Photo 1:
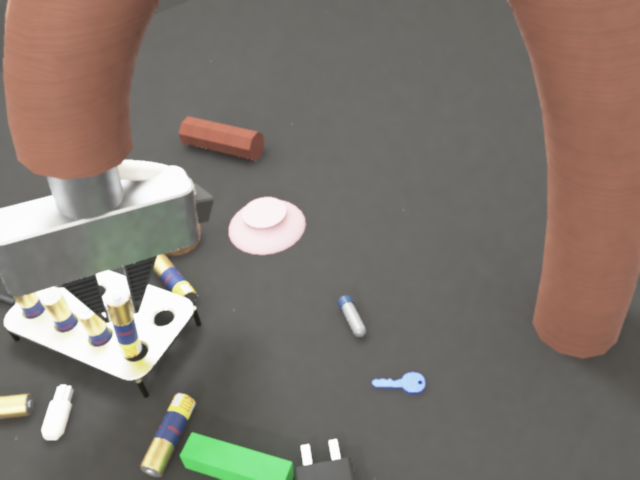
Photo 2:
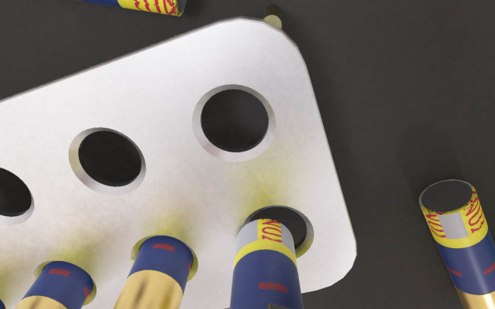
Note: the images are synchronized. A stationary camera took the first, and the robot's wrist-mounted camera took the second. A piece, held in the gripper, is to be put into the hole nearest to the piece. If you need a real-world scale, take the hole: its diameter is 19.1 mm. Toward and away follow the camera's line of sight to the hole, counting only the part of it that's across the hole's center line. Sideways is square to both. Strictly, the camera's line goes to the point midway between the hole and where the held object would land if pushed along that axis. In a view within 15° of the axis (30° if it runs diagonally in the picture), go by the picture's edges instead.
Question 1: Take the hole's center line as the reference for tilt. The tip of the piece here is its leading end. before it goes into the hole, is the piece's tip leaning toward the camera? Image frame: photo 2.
no

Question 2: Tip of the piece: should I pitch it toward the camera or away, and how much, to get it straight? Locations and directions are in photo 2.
Toward, 7°

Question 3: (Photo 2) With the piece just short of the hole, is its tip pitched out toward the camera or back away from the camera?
Back away from the camera

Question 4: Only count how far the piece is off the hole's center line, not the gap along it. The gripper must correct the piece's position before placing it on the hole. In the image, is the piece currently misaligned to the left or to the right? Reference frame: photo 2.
To the left

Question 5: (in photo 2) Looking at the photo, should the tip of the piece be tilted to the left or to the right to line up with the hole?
To the right.

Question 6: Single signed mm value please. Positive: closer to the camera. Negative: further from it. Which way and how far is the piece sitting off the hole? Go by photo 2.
-2.4

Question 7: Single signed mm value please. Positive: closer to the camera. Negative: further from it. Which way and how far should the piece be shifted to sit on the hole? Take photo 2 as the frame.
2.4
